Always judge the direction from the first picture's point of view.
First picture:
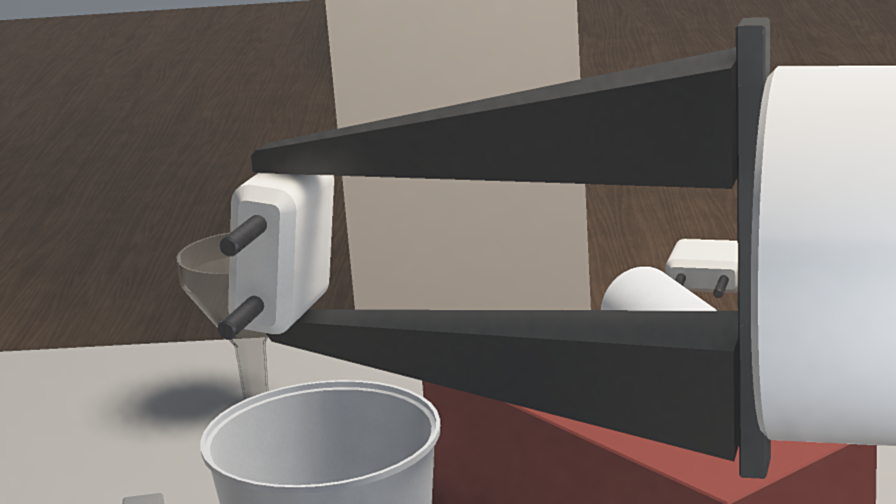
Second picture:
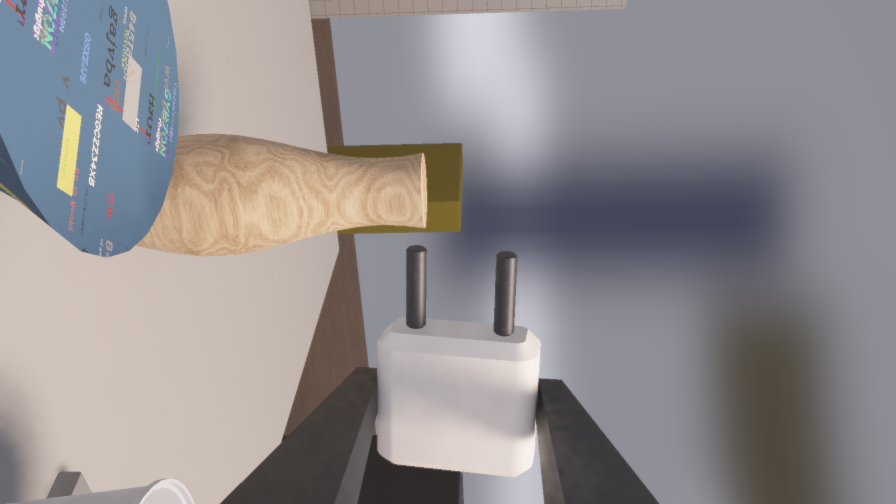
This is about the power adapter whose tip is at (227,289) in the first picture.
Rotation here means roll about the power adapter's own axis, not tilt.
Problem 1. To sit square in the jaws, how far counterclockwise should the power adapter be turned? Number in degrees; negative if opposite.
8
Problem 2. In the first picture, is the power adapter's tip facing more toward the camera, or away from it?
Toward
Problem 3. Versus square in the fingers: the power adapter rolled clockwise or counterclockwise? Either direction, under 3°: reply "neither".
Clockwise
